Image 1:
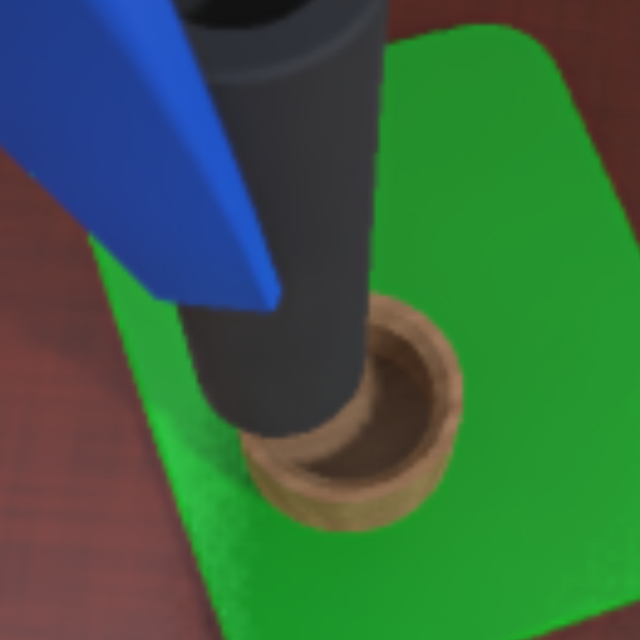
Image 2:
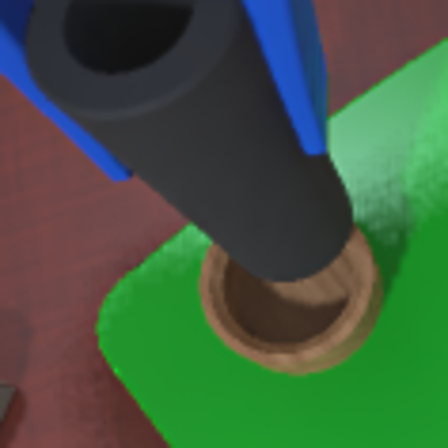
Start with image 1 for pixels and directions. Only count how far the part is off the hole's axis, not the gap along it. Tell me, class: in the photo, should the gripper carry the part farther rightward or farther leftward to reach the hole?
It should carry it farther rightward.
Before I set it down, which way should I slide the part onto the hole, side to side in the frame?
Right
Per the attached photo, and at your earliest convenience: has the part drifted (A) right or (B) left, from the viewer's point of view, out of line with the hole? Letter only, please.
B
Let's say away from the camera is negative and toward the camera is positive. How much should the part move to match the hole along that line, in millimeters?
+5 mm
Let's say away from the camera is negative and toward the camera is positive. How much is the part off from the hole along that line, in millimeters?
-5 mm
